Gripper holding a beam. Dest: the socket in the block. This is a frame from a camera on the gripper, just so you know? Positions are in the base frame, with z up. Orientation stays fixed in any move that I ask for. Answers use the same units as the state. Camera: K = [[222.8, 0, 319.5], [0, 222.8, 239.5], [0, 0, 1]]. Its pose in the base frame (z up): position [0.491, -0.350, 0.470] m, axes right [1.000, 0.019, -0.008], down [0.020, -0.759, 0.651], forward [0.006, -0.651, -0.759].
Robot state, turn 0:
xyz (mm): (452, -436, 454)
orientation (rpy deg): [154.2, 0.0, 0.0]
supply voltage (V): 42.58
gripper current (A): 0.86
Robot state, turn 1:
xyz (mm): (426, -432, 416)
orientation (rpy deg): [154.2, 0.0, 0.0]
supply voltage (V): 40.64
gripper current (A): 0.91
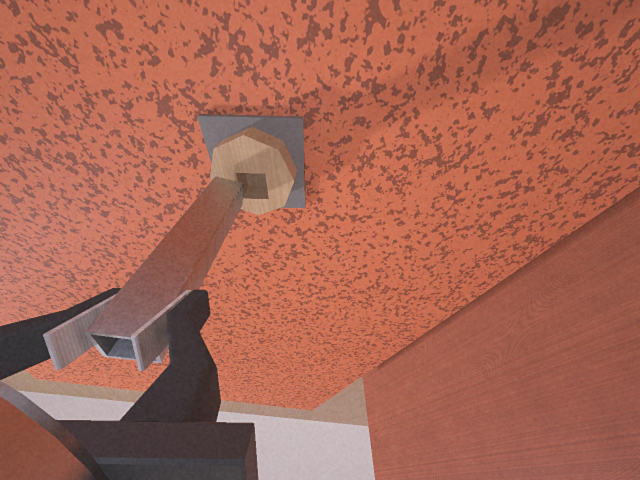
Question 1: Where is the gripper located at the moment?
(426, -432, 416)
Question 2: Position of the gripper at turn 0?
(452, -436, 454)
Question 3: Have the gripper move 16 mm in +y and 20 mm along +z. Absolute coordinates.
(426, -416, 436)
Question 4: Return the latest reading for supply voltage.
40.64 V
